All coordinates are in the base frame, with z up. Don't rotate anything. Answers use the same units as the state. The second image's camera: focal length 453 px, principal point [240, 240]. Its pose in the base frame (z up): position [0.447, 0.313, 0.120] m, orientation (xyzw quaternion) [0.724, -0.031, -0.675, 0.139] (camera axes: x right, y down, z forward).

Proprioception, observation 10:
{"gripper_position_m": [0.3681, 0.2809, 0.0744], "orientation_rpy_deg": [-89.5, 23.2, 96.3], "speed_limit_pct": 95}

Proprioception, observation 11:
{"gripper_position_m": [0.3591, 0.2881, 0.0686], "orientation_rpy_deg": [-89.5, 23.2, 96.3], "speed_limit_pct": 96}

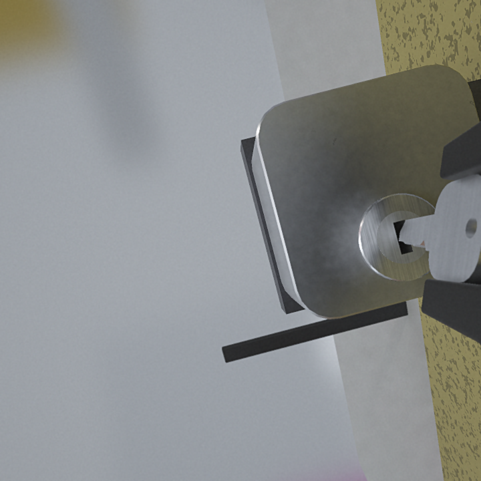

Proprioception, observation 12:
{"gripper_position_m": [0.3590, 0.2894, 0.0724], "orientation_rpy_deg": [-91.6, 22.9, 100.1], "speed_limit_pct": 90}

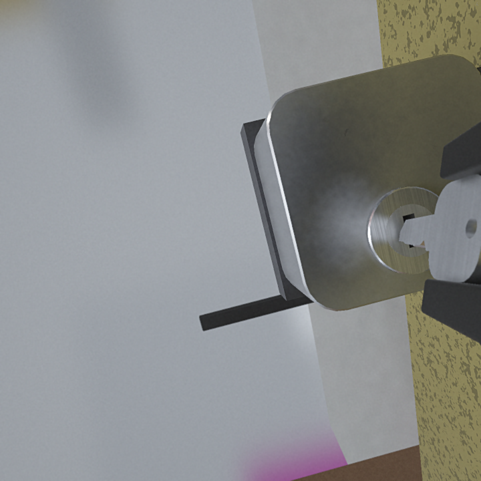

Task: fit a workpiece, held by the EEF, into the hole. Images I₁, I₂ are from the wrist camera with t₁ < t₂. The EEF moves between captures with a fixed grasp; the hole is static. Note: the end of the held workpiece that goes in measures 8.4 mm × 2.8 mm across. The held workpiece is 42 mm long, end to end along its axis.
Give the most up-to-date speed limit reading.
90%
